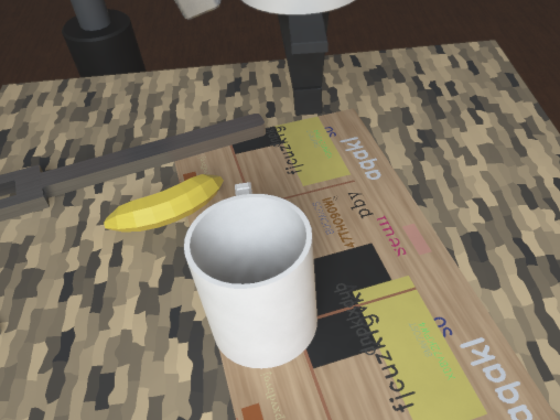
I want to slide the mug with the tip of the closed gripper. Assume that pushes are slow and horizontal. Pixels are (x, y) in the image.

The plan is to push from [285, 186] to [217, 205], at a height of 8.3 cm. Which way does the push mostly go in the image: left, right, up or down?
left

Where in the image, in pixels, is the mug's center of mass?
[257, 282]

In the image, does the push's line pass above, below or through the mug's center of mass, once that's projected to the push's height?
Above it

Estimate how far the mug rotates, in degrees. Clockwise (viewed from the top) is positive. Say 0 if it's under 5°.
-33
